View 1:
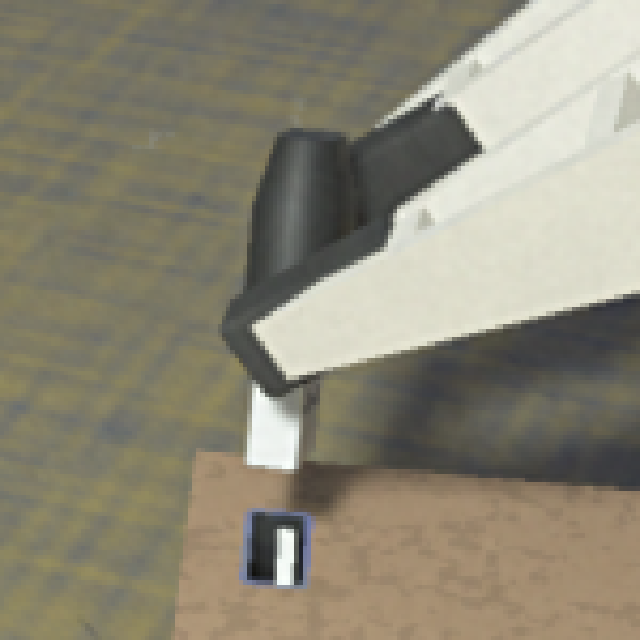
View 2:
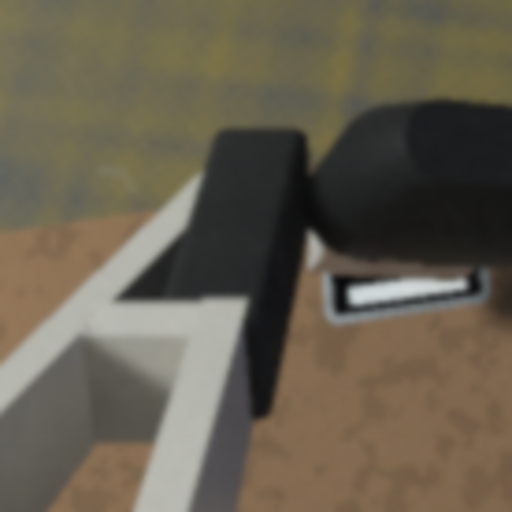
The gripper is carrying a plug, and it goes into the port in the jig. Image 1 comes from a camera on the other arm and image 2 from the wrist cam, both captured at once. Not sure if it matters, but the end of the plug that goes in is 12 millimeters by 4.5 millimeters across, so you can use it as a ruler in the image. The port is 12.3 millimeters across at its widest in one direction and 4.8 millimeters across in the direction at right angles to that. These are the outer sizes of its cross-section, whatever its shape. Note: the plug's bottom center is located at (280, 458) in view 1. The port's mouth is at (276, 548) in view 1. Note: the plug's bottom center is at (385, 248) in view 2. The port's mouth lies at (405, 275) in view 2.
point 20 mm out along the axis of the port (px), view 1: (293, 351)
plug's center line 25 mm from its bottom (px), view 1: (307, 179)
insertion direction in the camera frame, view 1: [-0.02, 0.91, 0.41]
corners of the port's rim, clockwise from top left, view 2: (329, 256), (475, 235), (482, 294), (333, 316)
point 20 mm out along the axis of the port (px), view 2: (383, 221)
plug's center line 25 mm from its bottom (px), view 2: (477, 161)
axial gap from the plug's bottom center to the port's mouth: 9.6 mm
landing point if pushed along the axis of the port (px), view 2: (395, 272)
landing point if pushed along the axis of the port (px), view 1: (272, 552)
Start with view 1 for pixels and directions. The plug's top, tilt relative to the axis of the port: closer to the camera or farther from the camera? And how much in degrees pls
farther, 19°
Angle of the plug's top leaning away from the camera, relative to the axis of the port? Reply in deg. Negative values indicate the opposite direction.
19
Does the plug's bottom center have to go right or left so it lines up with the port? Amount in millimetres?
right, 0.3 mm
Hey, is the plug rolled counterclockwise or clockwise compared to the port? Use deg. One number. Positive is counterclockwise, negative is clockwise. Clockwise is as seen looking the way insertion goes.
-8
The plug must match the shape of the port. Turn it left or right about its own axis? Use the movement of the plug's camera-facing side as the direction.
right
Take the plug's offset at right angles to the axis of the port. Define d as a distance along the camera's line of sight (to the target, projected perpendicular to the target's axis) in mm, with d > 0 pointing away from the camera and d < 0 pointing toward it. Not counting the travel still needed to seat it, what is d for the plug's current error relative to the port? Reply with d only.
-0.8
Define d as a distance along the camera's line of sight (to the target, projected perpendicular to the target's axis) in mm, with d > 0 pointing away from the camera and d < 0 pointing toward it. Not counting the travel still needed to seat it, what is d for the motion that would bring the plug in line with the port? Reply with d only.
0.8
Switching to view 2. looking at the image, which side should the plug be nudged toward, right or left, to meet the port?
right
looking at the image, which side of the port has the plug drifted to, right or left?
left
